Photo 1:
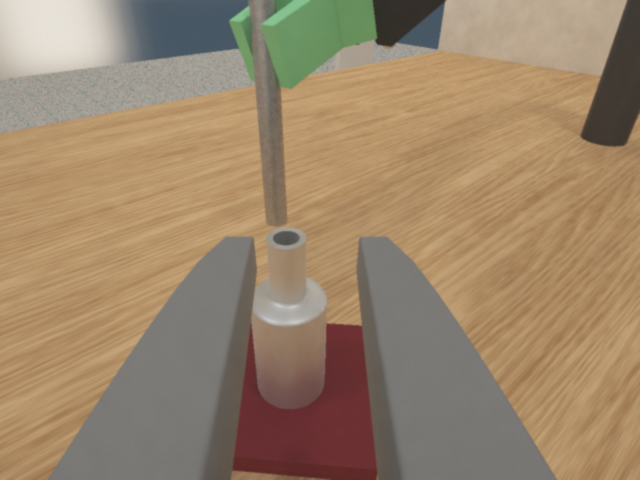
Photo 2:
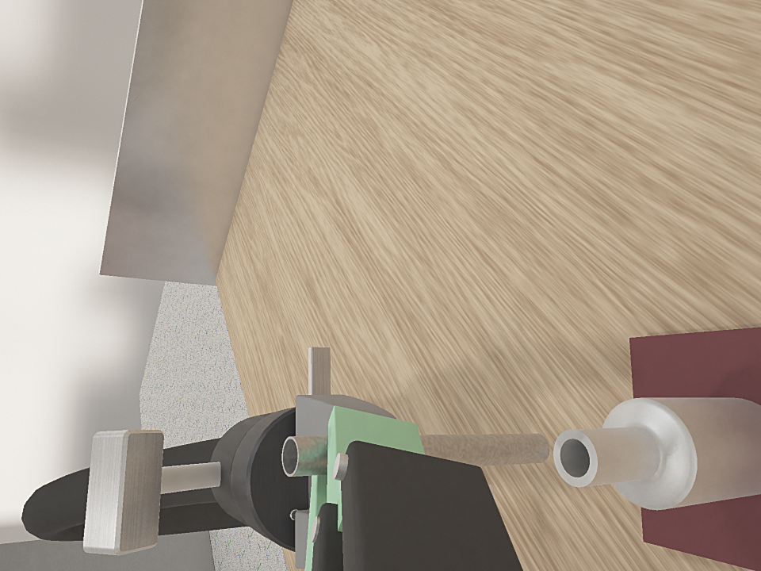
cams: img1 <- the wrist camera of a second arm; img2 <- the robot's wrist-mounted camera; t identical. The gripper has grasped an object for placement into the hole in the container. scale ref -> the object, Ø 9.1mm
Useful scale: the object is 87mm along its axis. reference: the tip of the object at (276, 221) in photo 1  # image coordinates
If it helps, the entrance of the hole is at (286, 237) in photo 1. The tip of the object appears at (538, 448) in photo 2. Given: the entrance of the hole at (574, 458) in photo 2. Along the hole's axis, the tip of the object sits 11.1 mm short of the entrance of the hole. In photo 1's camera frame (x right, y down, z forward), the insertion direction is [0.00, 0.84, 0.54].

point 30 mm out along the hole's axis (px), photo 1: (284, 175)
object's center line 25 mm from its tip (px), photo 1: (273, 164)
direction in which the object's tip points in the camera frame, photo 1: [0.02, 0.87, 0.49]
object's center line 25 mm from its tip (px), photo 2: (480, 450)
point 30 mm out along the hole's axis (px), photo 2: (504, 463)
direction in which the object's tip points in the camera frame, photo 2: [0.83, 0.13, 0.55]
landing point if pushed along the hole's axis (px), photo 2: (562, 446)
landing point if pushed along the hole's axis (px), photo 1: (277, 243)
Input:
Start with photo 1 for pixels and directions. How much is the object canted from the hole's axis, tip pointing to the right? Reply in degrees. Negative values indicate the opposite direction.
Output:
+1
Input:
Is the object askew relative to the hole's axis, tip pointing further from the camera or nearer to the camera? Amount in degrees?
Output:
4° nearer
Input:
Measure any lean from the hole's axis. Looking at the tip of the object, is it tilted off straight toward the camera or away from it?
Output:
Toward
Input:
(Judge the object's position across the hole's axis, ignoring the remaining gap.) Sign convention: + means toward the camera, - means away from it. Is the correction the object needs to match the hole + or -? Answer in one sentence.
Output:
The correction is -.
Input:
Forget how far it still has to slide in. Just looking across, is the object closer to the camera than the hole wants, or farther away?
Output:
closer
